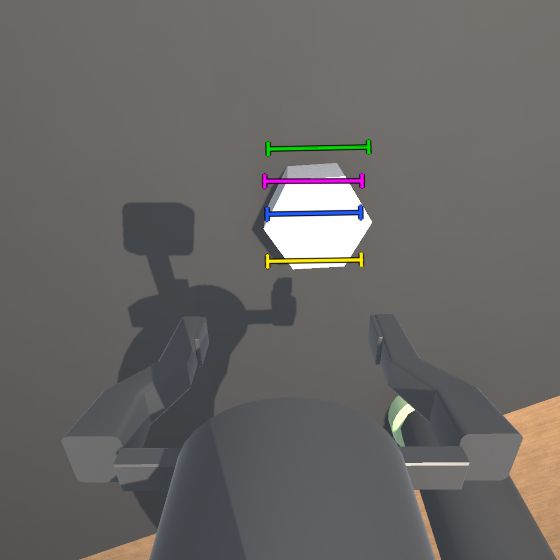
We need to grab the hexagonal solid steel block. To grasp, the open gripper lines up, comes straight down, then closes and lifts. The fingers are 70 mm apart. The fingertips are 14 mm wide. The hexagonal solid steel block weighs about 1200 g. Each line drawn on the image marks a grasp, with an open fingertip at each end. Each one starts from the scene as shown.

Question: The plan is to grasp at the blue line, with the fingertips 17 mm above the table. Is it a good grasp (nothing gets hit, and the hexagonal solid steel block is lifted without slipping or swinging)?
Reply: No

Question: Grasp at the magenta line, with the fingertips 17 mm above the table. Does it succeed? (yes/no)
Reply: no

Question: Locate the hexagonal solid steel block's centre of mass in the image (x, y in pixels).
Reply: (315, 215)
